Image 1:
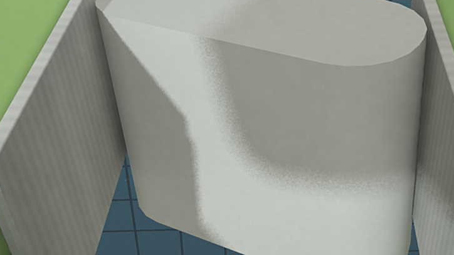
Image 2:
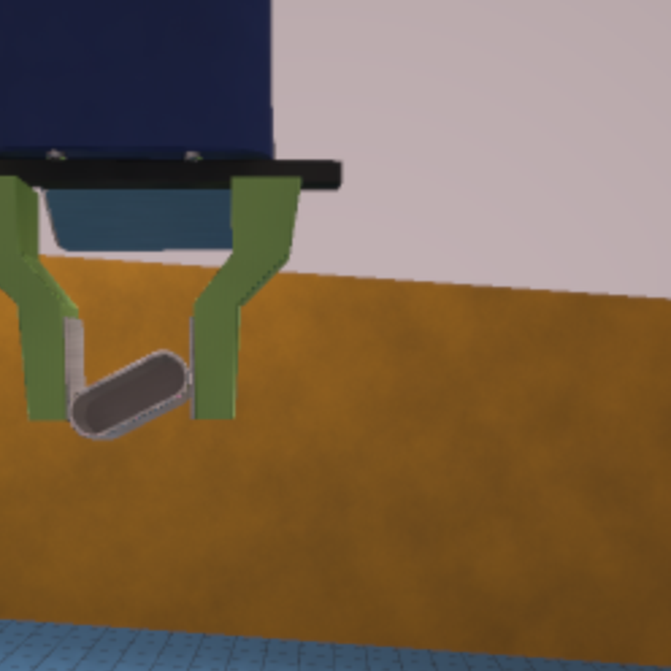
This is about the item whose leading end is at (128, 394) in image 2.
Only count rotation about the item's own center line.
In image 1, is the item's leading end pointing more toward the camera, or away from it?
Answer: Away
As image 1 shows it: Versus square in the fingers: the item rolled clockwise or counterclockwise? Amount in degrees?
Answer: Clockwise, 27 deg
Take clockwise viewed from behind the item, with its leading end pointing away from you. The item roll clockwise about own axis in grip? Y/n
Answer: Yes
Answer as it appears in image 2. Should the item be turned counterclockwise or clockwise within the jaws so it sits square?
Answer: Clockwise
